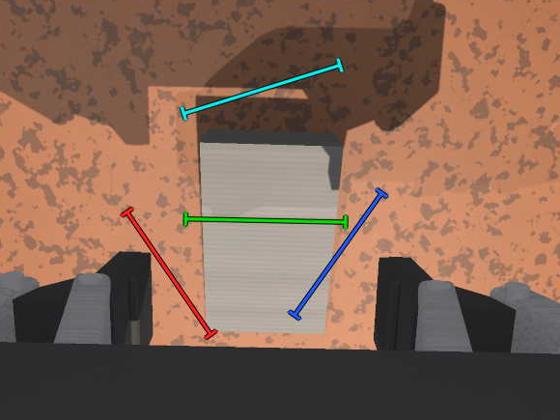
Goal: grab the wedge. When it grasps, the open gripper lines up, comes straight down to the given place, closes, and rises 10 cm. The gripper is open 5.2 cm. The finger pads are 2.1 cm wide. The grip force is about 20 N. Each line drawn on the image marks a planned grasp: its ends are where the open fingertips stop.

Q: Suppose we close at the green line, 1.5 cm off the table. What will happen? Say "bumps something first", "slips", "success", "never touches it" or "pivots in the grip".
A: success
